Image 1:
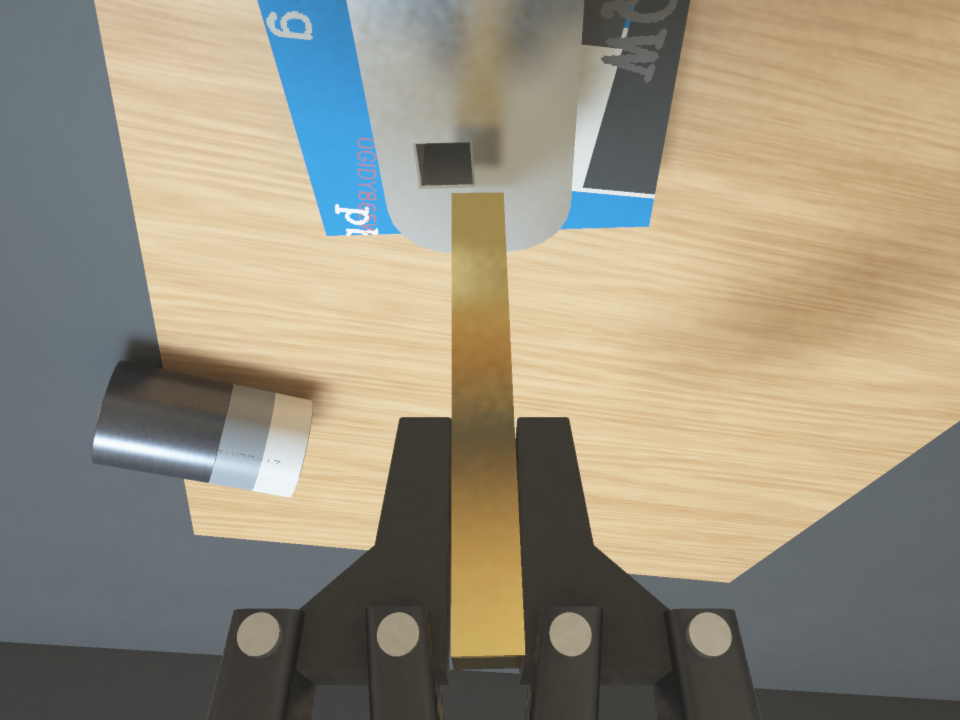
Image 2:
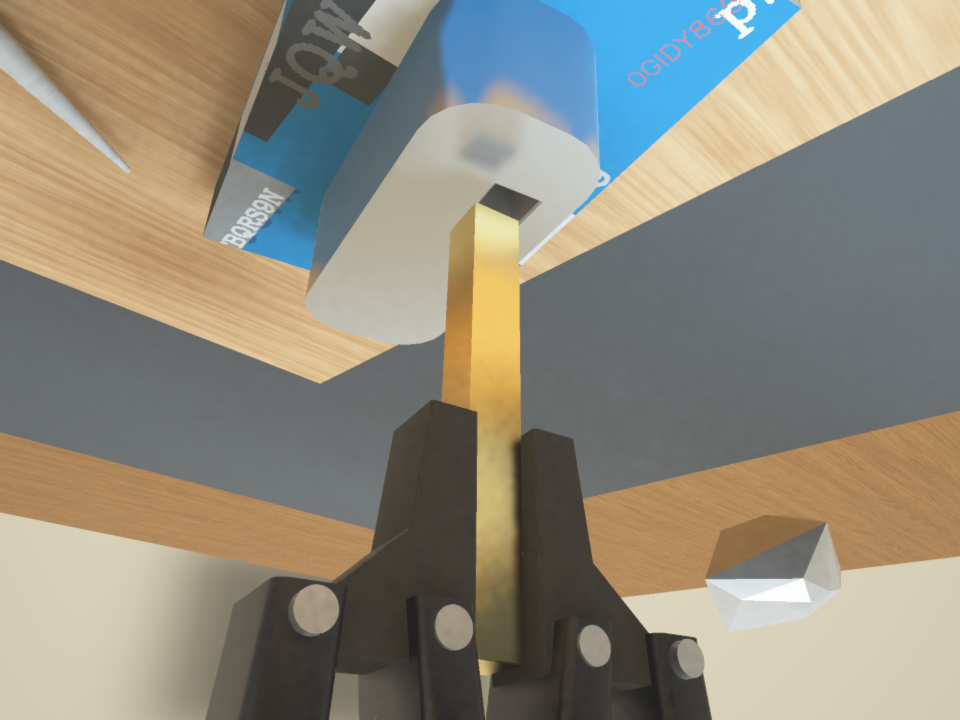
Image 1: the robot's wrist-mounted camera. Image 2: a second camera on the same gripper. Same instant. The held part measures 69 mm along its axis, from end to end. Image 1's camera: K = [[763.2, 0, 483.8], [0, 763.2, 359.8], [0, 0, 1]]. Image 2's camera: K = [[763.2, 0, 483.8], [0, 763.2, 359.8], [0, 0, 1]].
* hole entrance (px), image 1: (444, 166)
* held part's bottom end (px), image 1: (477, 209)
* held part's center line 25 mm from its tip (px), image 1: (480, 340)
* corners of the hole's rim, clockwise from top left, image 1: (415, 145), (469, 143), (472, 185), (421, 187)
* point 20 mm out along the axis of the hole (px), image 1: (440, 254)
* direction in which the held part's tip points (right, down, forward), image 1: [-0.02, -0.86, 0.51]
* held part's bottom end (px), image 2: (484, 225)
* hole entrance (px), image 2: (505, 207)
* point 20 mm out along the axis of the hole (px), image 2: (501, 304)
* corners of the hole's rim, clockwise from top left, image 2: (496, 184), (539, 202), (513, 228), (471, 212)
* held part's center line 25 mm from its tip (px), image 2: (481, 352)
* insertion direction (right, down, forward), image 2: [0.04, -0.89, 0.46]
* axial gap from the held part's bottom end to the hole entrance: 0.77 cm
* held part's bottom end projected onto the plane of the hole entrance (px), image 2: (485, 188)
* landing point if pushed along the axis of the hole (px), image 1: (478, 177)
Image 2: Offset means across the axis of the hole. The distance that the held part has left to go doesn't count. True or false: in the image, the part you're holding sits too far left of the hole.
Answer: True
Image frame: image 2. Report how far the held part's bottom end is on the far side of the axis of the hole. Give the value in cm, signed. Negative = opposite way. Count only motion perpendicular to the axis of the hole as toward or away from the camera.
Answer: -0.48
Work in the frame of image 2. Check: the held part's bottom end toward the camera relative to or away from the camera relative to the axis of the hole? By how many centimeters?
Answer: 0.48 cm toward
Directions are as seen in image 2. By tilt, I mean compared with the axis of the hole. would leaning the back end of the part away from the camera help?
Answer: yes
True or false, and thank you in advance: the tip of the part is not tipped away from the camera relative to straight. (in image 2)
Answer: False
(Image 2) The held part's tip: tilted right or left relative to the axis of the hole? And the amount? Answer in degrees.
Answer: 1.3 degrees left
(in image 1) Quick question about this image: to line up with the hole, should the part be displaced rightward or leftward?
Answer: It should be displaced leftward.
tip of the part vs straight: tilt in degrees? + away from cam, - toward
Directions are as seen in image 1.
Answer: -4.9°
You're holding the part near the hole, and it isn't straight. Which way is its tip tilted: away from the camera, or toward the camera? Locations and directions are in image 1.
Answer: toward
